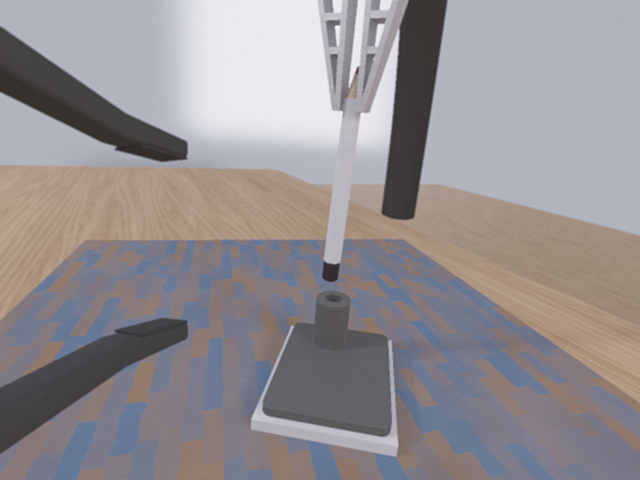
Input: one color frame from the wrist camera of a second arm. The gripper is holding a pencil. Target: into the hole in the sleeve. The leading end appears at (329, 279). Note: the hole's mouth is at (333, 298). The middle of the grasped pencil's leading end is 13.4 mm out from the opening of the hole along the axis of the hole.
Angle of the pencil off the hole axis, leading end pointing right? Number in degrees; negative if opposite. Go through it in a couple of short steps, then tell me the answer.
Leading end at (329, 279)
50 mm back along its center line: (340, 199)
If it were straight, that would be at (337, 199)
The difference has a component of 3.0 px right
At about 1.75 px/mm, that's 3.0 / 1.75 = 1.7 mm
Its top leans asin(1.7 / 50) = 2° that way, so its leading end points left
Answer: -2

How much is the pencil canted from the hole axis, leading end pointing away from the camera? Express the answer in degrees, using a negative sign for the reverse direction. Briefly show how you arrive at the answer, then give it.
If it were straight, the pencil would be seen about 66° from end-on
It's seen about 67° from end-on
Its top leans 67 - 66 = 1° away from the camera, so its leading end points toward the camera
Answer: -1

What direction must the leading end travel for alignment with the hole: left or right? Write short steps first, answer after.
Leading end at (329, 279), hole at (333, 298)
Gap along the axis ≈ 13.4 mm
Pushed straight in, it lands at (327, 298)
Its miss has a component of 5.8 px left
Scale that way ≈ 1.6 px/mm
Offset = 5.8 / 1.6 = 3.6 mm
Answer: Right

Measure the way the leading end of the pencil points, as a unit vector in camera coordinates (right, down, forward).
[-0.11, 0.95, 0.29]
